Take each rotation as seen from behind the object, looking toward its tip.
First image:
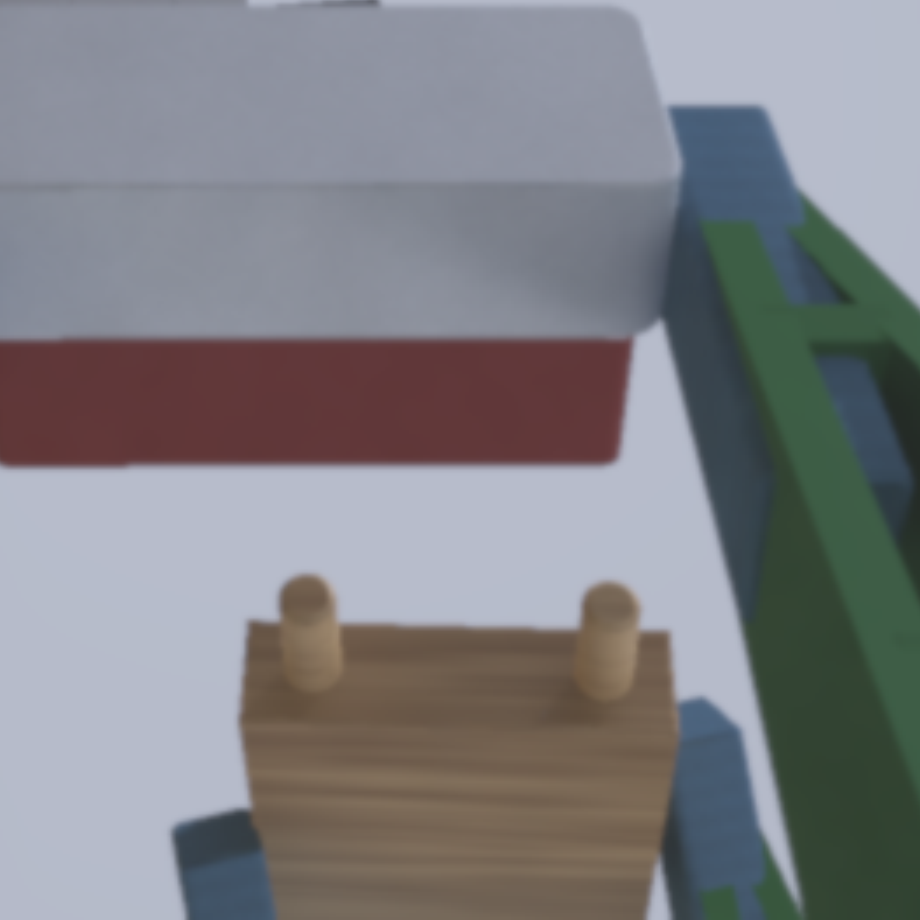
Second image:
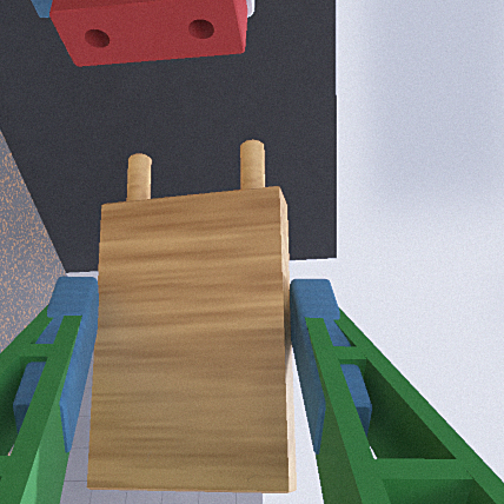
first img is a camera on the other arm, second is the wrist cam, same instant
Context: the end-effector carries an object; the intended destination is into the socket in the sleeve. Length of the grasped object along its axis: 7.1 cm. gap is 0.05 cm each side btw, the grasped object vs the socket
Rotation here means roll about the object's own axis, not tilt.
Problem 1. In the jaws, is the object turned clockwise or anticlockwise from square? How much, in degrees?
16° anticlockwise
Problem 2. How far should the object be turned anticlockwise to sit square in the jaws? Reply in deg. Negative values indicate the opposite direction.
-16
